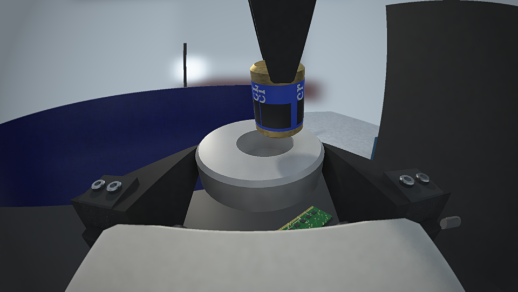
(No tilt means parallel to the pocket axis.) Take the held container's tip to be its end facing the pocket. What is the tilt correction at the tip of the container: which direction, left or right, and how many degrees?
Left, 2°
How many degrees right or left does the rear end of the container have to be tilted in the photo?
2° right.
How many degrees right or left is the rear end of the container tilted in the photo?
2° left.
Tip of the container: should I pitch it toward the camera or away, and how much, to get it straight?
Toward, 7°
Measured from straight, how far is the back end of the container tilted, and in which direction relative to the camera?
7°, toward the camera
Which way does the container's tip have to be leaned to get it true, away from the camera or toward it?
Toward
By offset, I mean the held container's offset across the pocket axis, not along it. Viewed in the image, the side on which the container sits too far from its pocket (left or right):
Right
